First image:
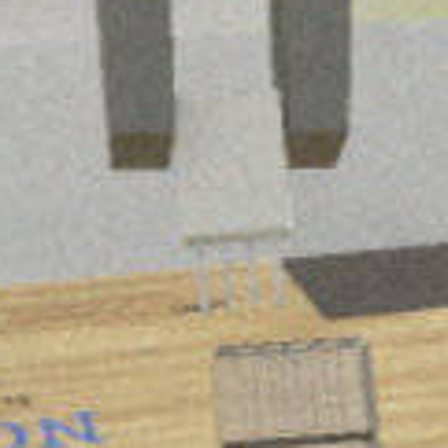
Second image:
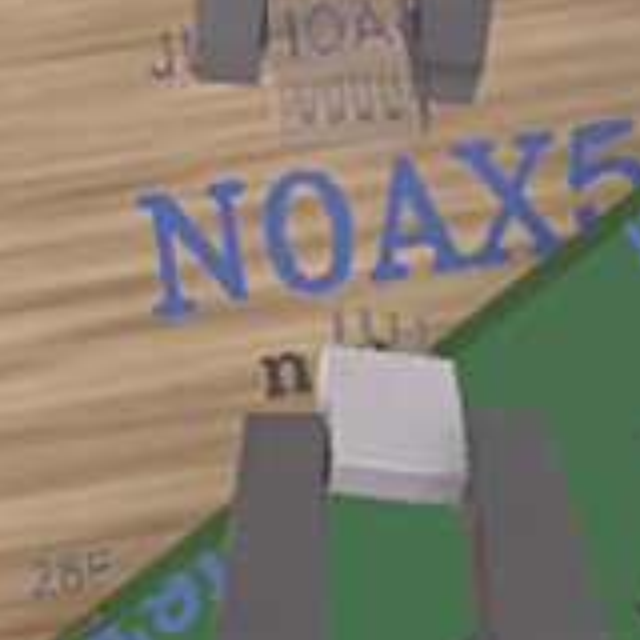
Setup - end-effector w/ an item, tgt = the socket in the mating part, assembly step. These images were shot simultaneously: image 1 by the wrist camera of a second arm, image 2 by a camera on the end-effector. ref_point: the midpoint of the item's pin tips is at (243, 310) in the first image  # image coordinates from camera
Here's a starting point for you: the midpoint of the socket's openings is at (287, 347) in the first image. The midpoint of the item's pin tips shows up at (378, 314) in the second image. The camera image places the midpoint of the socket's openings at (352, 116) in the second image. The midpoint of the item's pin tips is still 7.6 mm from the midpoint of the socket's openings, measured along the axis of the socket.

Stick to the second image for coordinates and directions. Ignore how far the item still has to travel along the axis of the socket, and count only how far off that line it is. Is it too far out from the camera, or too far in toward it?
Too far out from the camera, 16.2 mm.

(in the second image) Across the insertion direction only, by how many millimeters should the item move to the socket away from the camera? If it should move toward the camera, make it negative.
-16.2 mm

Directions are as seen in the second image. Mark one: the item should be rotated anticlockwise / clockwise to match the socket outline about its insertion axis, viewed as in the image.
anticlockwise

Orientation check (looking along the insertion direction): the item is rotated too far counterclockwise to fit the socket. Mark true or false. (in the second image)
False

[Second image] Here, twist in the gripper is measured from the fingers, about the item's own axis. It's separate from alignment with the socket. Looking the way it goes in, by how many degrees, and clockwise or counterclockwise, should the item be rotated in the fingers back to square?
It should be rotated 11° counterclockwise back to square.

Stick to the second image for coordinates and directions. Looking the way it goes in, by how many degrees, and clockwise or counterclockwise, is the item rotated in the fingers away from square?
It's rotated 11° clockwise away from square.

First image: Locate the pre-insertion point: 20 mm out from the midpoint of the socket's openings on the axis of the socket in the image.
(264, 139)

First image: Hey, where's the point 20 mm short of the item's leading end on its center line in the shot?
(228, 125)

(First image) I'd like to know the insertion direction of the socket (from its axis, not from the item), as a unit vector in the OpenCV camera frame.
[0.10, 0.95, -0.28]

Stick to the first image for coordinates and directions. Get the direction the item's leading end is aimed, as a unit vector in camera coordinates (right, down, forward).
[0.08, 0.95, -0.31]

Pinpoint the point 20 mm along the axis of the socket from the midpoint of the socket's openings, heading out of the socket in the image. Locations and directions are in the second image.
(373, 237)

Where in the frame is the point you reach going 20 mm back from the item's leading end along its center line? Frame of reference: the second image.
(395, 461)

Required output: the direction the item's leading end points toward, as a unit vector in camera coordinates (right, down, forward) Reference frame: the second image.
[-0.03, -0.50, 0.86]

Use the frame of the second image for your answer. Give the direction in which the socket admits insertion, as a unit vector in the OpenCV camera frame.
[-0.05, -0.48, 0.87]

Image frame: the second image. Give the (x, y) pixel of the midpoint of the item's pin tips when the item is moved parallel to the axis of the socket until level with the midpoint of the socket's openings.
(370, 267)

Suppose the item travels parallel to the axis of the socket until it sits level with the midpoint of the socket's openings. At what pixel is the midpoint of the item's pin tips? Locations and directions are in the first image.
(250, 384)

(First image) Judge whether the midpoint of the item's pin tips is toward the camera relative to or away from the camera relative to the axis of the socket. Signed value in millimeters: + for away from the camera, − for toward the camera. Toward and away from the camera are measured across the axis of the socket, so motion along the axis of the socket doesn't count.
+15.8

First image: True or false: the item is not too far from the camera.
False
